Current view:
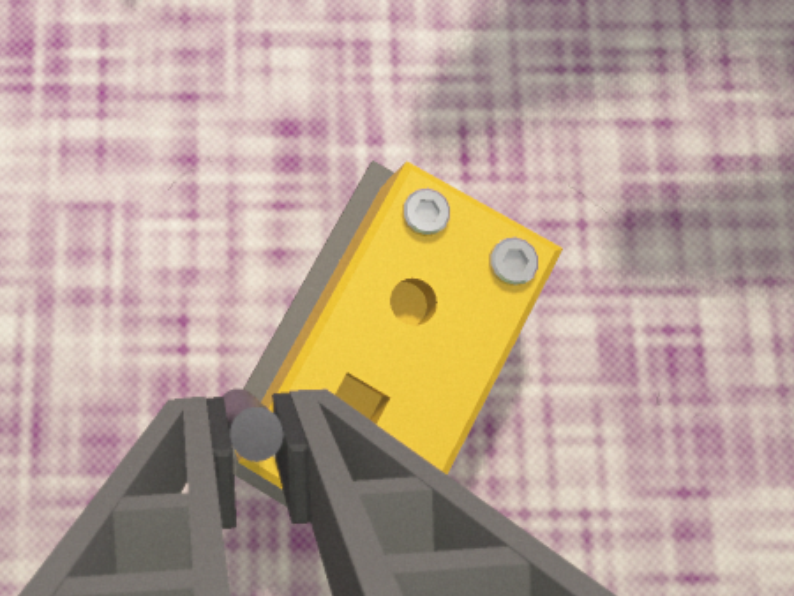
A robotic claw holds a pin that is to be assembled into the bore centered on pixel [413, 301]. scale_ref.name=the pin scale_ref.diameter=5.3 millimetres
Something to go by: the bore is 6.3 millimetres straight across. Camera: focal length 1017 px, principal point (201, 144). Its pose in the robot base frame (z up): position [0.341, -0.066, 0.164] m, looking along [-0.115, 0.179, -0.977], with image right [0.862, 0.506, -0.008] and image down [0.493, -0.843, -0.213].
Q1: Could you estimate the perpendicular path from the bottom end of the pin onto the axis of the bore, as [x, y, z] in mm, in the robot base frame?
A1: [13.4, 24.0, 0.0]
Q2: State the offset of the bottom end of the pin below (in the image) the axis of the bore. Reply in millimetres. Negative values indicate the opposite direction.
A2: 14.0
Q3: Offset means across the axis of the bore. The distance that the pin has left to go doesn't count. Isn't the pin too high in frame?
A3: No
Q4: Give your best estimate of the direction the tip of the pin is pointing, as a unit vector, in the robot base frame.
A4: [-0.04, 0.02, -1.00]
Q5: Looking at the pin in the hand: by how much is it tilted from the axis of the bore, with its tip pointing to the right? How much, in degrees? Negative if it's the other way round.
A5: -2
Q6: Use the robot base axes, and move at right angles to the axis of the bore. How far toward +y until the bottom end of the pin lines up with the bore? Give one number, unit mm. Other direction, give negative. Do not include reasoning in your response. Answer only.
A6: 24.0
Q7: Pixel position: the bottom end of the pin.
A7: (238, 409)
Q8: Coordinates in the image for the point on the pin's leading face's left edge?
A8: (218, 409)
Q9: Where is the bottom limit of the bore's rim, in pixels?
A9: (414, 325)
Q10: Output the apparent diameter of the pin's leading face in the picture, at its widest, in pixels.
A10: 42 px
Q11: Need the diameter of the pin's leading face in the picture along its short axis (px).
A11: 40 px
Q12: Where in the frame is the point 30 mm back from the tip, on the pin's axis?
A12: (255, 432)
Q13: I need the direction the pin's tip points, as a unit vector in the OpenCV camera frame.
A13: [-0.02, 0.18, 0.98]
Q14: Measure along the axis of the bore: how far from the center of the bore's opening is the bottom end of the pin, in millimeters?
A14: Can't tell exactly when looking along the axis: probably 0 to 5 mm. A side view would settle it.
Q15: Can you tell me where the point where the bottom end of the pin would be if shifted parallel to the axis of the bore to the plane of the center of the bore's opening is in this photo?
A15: (238, 408)
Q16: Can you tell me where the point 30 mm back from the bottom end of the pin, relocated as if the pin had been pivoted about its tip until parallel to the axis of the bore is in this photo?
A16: (246, 421)
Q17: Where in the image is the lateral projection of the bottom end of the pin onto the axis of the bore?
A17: (415, 301)
